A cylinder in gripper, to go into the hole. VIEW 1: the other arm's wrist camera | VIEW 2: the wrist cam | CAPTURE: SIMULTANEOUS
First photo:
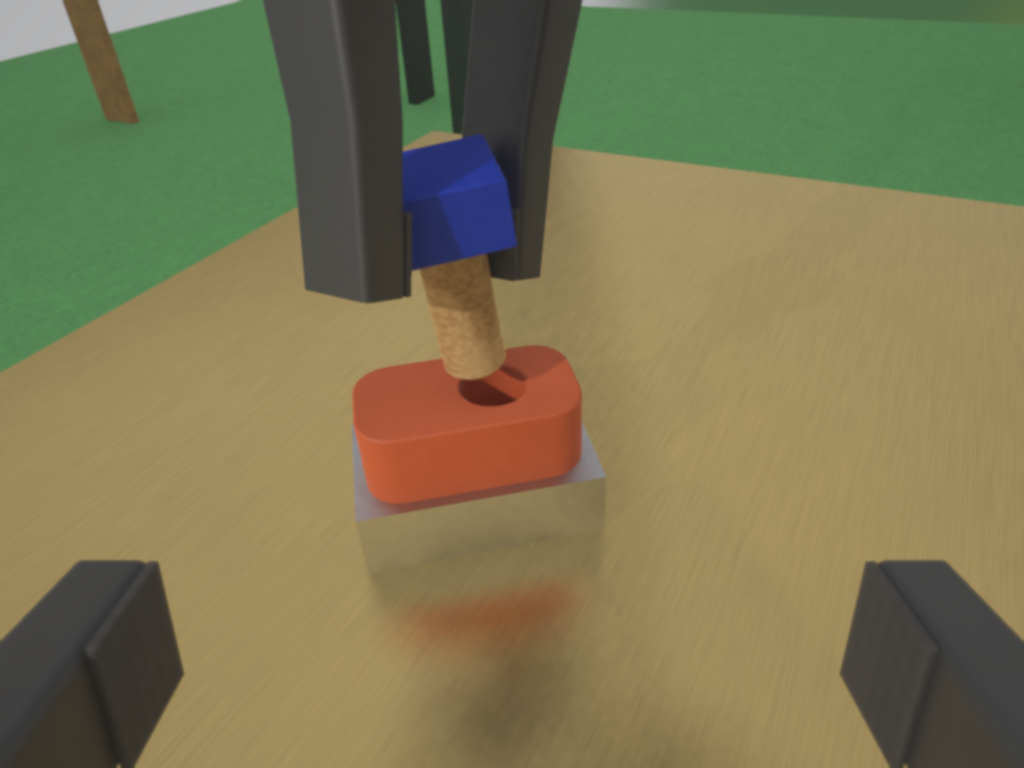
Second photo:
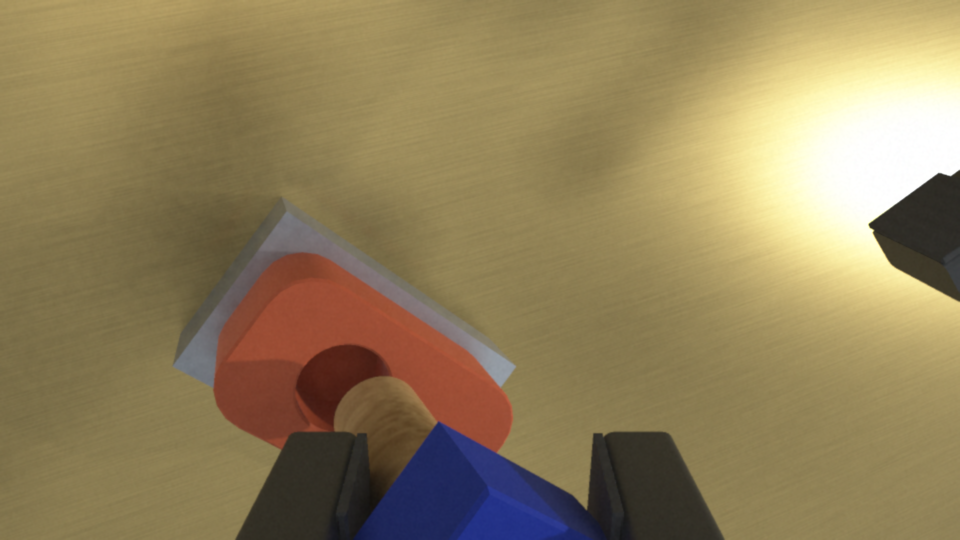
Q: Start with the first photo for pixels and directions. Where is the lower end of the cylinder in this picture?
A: [476, 365]
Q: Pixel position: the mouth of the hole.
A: [493, 384]
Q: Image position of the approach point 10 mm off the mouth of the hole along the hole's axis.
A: [490, 349]
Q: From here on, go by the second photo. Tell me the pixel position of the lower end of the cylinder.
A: [374, 411]
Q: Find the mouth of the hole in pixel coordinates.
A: [344, 389]
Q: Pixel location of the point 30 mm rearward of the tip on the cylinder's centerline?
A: [440, 520]
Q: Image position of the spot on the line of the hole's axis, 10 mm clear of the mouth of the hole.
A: [352, 415]
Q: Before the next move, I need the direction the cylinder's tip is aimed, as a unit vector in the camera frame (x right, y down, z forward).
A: [-0.41, -0.28, 0.87]
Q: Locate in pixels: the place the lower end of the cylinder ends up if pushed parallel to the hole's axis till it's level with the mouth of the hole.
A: [367, 393]
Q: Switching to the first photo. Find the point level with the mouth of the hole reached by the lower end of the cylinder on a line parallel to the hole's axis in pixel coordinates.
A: [478, 390]
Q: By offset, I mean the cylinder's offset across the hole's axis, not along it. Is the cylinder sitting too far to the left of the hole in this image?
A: Yes
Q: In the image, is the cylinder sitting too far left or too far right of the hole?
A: Left
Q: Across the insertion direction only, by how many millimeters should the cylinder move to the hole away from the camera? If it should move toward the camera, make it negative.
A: +1.9 mm
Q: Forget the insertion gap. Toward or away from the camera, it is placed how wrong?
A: Too much toward the camera
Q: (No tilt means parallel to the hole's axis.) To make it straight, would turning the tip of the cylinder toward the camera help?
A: Yes
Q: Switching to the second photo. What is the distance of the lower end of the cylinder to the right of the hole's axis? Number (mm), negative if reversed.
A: +3.4
